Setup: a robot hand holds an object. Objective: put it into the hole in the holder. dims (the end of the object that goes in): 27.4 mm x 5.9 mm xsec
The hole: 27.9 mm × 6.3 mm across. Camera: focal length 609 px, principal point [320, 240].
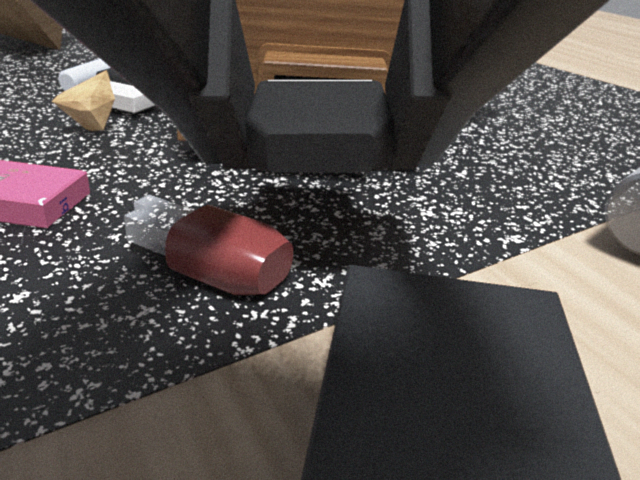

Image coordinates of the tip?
[319, 91]

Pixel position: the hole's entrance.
[324, 88]

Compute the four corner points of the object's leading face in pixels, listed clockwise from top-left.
[267, 79], [372, 79], [371, 102], [268, 102]

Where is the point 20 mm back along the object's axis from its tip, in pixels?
[319, 114]

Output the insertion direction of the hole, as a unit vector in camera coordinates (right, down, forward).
[0.00, -0.49, 0.87]

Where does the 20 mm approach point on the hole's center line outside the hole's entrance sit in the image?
[324, 110]

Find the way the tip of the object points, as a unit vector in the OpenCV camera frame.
[0.00, -0.49, 0.87]

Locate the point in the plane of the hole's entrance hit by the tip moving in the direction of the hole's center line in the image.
[319, 82]

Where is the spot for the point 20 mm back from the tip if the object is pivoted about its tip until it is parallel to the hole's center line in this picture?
[319, 114]

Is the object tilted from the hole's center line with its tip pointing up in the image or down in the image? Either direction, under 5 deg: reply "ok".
ok

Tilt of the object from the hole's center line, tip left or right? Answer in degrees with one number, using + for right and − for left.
0

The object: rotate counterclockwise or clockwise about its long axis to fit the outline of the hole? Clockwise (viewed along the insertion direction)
clockwise

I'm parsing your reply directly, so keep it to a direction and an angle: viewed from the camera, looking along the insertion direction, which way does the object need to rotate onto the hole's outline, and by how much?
clockwise 3°

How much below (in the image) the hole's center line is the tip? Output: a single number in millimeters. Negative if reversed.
-1.9

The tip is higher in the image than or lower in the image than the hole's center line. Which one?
higher

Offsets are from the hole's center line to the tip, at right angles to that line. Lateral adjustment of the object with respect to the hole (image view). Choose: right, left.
Right

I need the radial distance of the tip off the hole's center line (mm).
2.2
